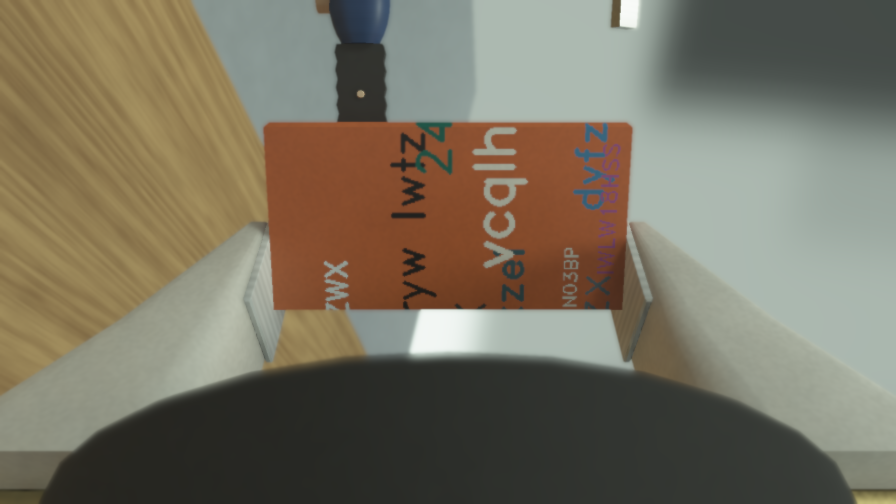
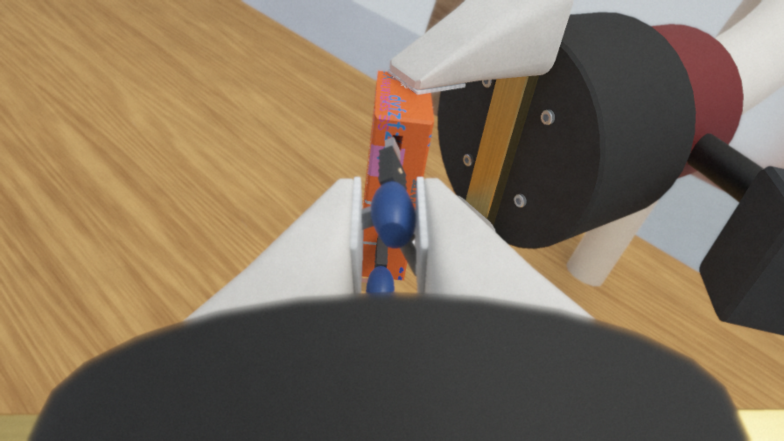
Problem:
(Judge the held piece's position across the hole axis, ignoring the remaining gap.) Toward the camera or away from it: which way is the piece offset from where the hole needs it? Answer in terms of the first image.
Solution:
Away
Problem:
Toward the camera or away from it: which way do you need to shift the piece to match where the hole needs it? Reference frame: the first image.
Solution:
Toward
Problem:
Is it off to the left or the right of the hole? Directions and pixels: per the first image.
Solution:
right
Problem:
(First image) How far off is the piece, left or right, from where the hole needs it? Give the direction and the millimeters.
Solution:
7 mm right
